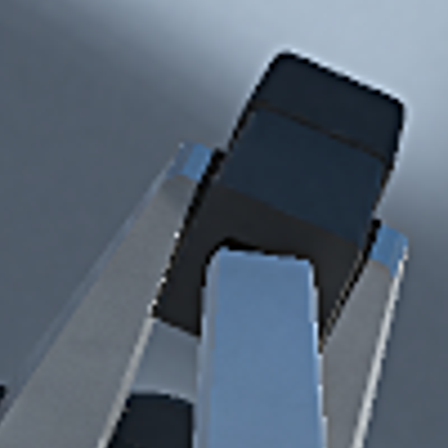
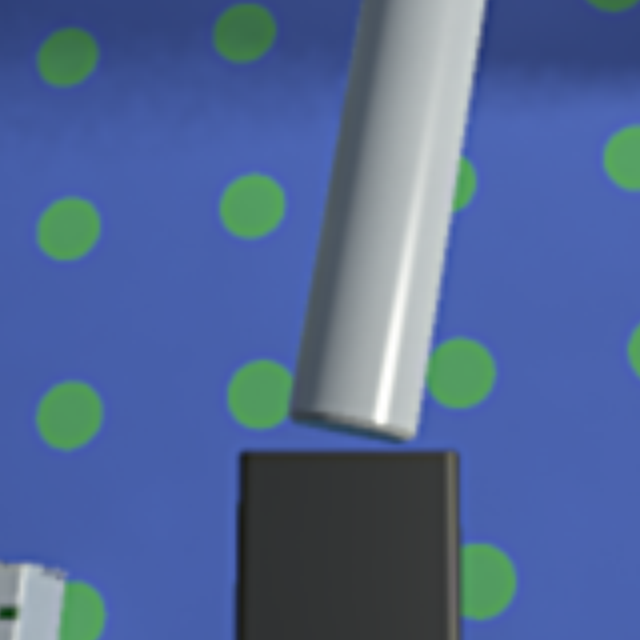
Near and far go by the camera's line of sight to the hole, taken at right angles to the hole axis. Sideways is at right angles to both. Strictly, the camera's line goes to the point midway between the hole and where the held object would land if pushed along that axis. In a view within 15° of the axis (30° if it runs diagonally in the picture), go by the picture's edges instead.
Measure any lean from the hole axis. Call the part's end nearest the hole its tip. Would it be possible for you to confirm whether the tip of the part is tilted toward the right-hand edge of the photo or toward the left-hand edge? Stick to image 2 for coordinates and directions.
It is tilted toward the left-hand edge.
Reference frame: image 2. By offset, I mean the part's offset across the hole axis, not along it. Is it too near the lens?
No
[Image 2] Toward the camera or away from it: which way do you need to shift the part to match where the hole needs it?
Toward
